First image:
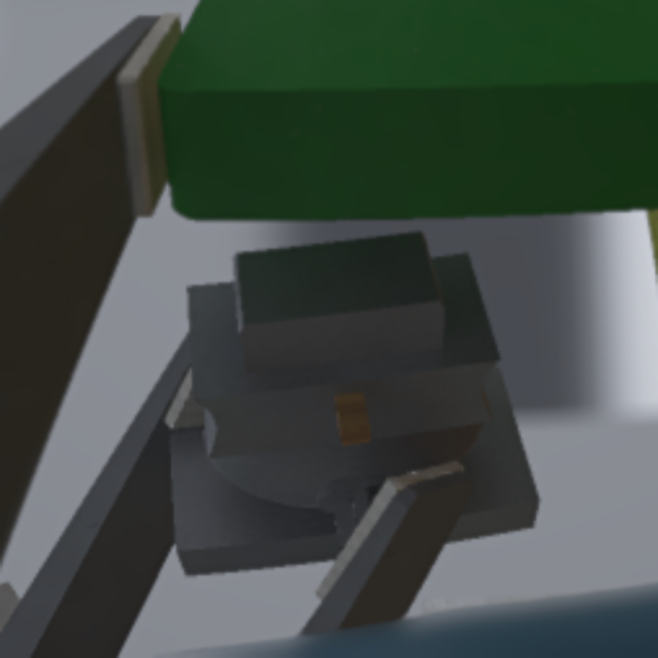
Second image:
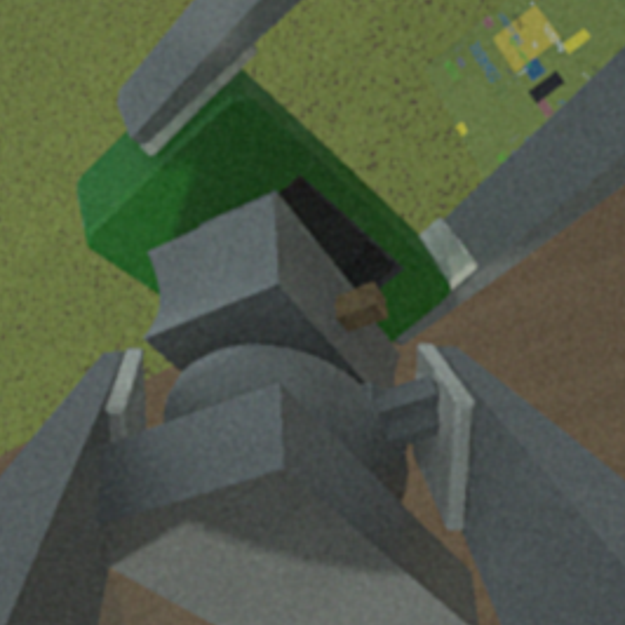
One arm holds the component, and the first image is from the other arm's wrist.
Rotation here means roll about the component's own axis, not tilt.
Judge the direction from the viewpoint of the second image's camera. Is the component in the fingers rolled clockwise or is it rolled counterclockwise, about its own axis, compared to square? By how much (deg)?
Counterclockwise, 31°
